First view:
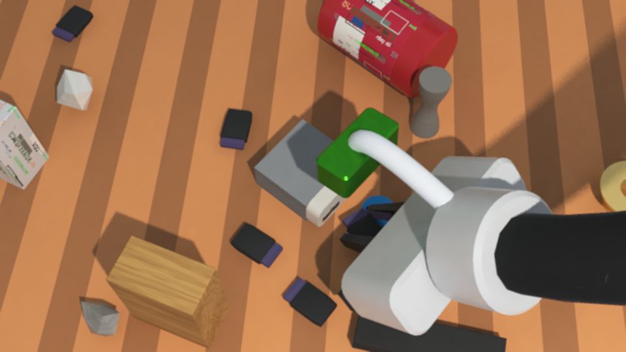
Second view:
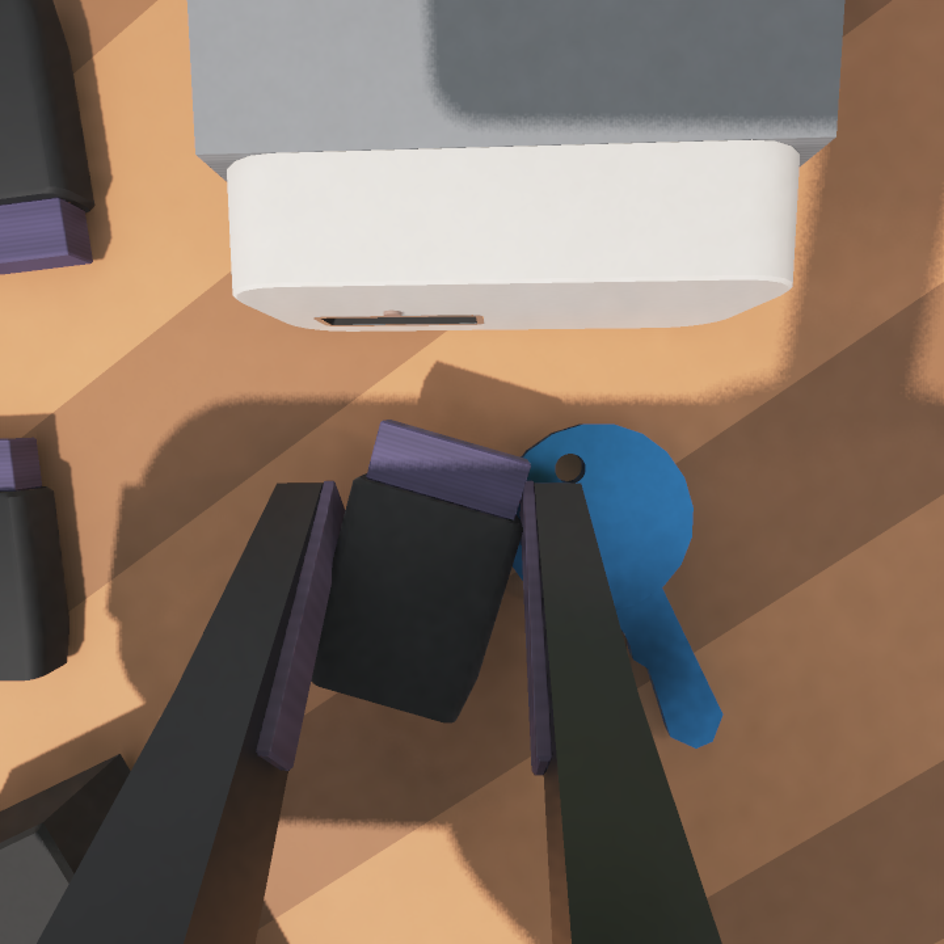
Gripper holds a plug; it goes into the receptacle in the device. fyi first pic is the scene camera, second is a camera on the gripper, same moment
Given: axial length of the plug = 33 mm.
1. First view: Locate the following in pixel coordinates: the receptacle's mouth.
[330, 211]

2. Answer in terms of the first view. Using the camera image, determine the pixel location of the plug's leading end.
[352, 214]

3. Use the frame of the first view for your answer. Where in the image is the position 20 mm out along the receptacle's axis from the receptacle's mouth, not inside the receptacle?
[352, 227]

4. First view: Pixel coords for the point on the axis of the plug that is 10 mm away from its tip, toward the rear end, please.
[360, 225]

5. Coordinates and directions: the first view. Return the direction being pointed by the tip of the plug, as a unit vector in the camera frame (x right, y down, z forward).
[-0.56, -0.74, 0.37]

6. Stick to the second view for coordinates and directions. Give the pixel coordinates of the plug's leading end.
[457, 440]

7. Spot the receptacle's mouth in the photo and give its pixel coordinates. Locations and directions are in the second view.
[400, 320]

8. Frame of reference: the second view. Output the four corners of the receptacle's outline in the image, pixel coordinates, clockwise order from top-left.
[319, 317], [475, 315], [477, 323], [332, 325]

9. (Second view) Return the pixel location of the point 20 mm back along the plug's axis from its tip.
[413, 595]

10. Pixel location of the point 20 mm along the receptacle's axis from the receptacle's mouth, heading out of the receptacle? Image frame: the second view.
[403, 484]

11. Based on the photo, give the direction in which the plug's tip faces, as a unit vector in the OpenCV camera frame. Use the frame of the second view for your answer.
[0.28, -0.95, -0.14]

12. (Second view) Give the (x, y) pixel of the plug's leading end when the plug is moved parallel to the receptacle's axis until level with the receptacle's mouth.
[456, 315]

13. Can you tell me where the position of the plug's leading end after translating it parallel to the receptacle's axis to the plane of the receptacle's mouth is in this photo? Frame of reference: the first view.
[337, 203]

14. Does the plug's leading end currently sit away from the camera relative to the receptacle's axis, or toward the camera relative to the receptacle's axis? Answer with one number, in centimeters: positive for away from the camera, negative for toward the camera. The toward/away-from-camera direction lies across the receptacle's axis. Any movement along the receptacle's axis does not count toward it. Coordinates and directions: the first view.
0.00

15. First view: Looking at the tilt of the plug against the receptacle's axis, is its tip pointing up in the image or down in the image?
Up

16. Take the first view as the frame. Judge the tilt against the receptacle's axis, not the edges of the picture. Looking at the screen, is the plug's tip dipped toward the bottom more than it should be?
No

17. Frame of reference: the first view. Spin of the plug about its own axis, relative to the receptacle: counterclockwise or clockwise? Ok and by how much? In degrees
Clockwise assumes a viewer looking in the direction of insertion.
Clockwise, 1°

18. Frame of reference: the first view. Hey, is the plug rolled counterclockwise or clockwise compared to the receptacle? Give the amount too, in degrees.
Clockwise, 1°

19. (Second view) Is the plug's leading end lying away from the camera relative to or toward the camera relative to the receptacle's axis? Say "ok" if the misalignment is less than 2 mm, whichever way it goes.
Toward

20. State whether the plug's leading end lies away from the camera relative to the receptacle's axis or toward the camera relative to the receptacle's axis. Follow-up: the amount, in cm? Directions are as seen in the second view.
Toward, 0.36 cm
